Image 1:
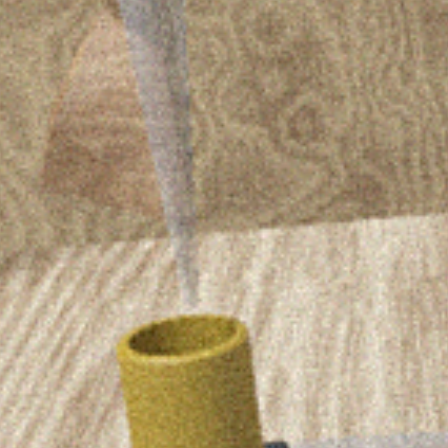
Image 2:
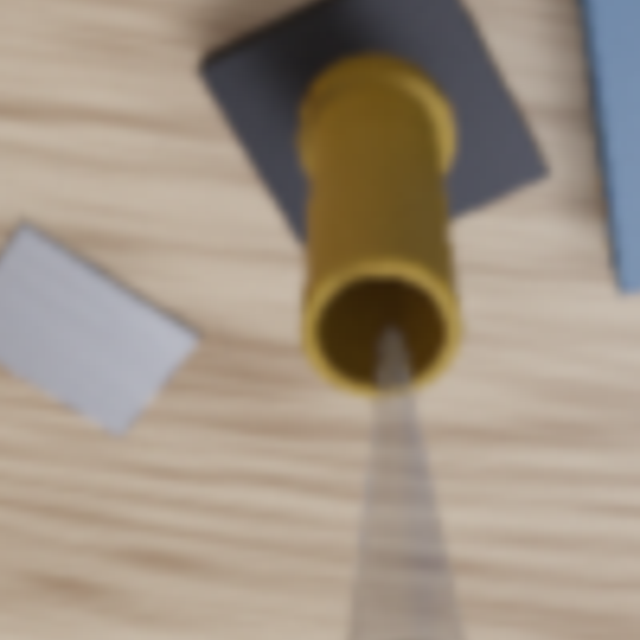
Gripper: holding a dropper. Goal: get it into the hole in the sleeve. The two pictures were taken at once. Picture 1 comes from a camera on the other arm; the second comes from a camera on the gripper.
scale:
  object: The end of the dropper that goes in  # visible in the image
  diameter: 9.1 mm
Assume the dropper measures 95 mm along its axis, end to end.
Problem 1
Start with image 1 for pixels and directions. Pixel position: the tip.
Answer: [192, 304]
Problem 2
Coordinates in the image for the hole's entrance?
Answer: [182, 335]
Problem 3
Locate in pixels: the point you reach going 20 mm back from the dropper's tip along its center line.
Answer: [170, 141]
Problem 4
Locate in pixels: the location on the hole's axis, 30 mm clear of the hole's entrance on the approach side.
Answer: [147, 90]
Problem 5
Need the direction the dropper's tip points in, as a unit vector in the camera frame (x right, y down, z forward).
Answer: [0.09, 0.94, 0.34]
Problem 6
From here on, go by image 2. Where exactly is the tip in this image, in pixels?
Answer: [392, 338]
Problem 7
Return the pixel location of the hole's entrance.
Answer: [381, 332]
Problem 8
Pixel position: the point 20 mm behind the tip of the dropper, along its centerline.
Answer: [397, 456]
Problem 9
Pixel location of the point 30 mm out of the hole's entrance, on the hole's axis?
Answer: [385, 515]
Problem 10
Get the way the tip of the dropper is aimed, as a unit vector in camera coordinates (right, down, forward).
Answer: [0.00, -0.33, 0.94]
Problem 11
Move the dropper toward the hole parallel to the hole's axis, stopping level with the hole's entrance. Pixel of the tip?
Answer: [391, 317]
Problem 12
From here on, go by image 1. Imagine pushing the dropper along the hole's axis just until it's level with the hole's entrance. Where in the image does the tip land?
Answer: [196, 336]
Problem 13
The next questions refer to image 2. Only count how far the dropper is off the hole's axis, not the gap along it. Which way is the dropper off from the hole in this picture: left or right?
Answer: right
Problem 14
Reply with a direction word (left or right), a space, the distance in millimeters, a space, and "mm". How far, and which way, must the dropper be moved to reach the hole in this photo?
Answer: left 1 mm
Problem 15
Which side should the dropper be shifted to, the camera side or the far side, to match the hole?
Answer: The far side, 2 mm.
